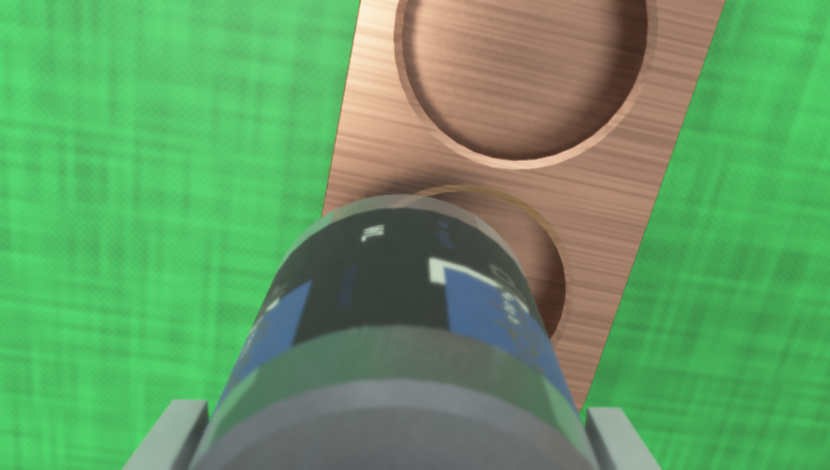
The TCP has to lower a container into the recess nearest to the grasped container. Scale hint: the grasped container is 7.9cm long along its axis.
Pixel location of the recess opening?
(458,297)

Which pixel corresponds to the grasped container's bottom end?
(400,313)

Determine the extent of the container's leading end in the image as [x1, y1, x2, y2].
[281, 201, 519, 411]

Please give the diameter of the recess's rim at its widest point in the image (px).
217 px

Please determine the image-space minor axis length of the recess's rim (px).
198 px

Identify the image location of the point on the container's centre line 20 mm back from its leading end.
(399,365)

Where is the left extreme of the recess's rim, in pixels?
(350,306)

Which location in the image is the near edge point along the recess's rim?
(450,192)

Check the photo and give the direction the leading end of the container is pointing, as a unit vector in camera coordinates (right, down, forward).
[-0.01, -0.37, 0.93]

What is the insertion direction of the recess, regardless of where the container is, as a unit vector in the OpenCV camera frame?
[-0.01, -0.32, 0.95]

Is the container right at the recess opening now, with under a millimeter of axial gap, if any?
No

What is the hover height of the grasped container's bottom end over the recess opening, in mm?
32 mm

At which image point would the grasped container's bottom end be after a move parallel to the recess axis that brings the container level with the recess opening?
(402,260)

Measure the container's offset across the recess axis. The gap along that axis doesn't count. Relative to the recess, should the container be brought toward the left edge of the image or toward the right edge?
It should be brought toward the right edge.

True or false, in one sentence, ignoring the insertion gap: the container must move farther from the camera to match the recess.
True, it must move farther from the camera.

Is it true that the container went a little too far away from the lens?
No

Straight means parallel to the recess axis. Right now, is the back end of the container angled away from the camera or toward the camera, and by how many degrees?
Away from the camera, 3 degrees

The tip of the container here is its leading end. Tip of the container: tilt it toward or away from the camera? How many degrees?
Away, 3°

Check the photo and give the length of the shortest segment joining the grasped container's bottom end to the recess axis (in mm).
18 mm
